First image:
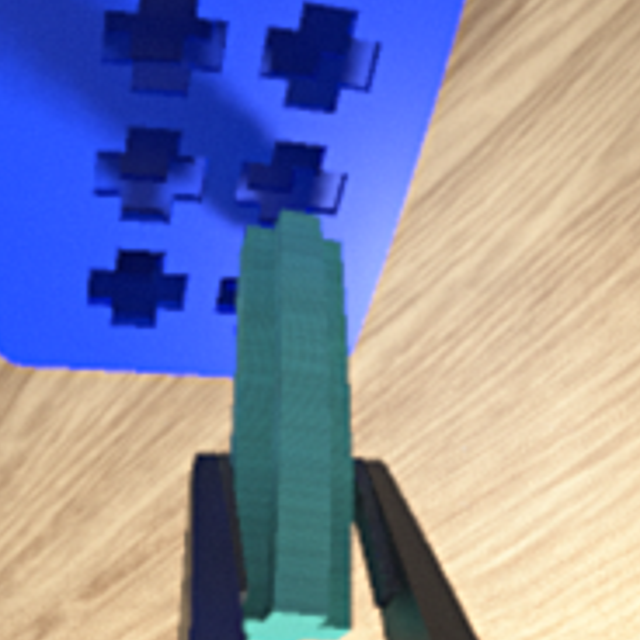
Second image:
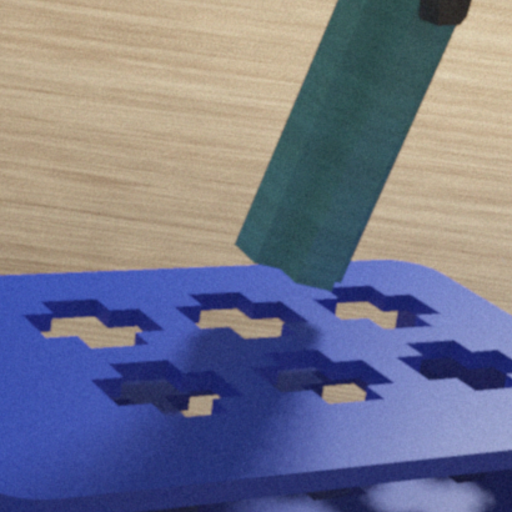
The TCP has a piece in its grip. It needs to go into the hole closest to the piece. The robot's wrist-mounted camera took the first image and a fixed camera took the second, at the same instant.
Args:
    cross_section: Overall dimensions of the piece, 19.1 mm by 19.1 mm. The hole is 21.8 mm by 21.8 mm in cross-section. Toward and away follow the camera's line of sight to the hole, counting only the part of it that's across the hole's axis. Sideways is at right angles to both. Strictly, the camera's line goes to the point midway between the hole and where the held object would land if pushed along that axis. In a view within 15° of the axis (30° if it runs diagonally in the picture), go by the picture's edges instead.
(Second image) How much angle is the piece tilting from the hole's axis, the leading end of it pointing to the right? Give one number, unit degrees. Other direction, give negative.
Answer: -14.8
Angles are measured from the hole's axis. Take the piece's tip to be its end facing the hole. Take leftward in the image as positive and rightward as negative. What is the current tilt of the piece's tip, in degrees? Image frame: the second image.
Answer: 14.8°
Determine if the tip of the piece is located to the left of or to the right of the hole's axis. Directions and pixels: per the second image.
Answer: right
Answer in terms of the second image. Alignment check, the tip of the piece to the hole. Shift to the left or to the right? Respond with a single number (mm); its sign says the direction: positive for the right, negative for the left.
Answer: -6.8
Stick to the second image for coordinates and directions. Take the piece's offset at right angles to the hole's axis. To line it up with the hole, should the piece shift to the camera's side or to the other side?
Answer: the camera's side
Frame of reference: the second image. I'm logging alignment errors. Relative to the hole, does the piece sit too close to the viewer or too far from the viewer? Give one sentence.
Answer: It sits too far from the viewer.
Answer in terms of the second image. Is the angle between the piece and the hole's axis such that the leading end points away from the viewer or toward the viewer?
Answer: toward
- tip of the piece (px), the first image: [290, 246]
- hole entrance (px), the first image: [291, 189]
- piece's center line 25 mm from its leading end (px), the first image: [291, 348]
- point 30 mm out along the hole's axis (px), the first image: [321, 277]
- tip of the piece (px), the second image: [288, 264]
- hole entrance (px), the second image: [241, 314]
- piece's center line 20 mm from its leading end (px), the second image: [332, 161]
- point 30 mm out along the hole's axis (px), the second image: [264, 149]
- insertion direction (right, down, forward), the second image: [-0.14, 0.91, 0.40]
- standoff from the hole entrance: 9.2 mm
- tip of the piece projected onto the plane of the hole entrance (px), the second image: [280, 312]
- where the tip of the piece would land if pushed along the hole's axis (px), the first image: [282, 221]
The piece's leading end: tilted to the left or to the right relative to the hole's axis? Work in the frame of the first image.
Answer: right
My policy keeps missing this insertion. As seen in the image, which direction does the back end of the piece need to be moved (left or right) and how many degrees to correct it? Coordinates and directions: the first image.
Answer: Right, 11.4 degrees
